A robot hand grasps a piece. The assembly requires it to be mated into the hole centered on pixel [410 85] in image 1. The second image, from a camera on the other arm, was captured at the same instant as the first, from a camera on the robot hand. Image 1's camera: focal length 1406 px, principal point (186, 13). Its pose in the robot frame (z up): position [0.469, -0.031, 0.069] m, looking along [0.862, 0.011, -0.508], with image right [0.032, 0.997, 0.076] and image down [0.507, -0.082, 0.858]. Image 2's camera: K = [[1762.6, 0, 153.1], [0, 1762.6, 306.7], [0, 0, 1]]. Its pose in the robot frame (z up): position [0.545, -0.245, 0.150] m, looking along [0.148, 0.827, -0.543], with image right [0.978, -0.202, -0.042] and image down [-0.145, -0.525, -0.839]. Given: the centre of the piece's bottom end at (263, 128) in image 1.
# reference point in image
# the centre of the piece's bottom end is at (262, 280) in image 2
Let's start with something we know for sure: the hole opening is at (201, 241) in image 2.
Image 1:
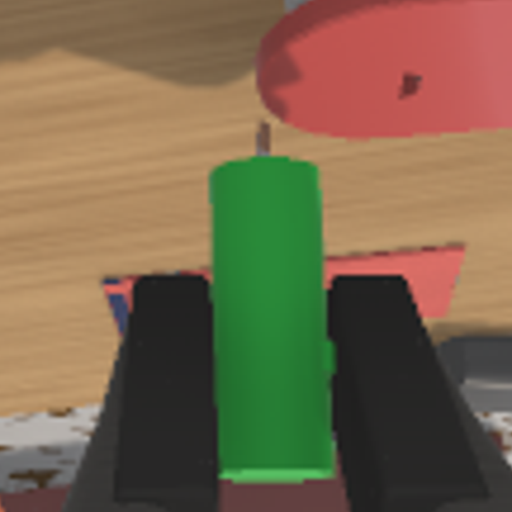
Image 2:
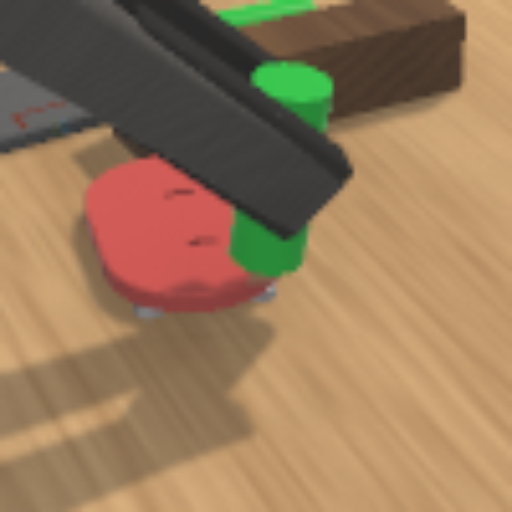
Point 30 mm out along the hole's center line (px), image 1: (463, 379)
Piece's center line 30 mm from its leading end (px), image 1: (272, 425)
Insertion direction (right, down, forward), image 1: [-0.08, -0.86, 0.51]
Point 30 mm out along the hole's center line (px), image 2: (196, 70)
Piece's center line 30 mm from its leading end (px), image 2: (288, 109)
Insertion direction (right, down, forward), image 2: [0.04, 0.84, 0.54]
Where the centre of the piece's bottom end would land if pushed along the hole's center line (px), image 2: (262, 283)
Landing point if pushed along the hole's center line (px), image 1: (262, 123)

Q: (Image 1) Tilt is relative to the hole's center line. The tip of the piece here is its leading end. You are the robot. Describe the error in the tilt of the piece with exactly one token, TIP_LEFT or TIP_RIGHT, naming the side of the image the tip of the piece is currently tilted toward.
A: TIP_RIGHT

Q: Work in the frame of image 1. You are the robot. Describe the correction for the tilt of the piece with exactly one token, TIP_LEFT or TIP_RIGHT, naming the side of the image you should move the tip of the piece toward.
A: TIP_LEFT

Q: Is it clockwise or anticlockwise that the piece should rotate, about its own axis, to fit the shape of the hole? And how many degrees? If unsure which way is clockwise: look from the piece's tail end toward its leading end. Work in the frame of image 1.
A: Can't tell exactly from this view: somewhere between 22° clockwise and 17° anticlockwise. A closer look or another angle would help.

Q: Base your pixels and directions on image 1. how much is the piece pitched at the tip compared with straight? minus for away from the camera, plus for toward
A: +6°

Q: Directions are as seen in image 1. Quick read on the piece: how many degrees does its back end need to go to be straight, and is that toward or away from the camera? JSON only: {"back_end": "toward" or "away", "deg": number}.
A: {"back_end": "toward", "deg": 6}

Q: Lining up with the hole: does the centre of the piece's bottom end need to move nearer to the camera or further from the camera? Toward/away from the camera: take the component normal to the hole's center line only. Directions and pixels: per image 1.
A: Nearer
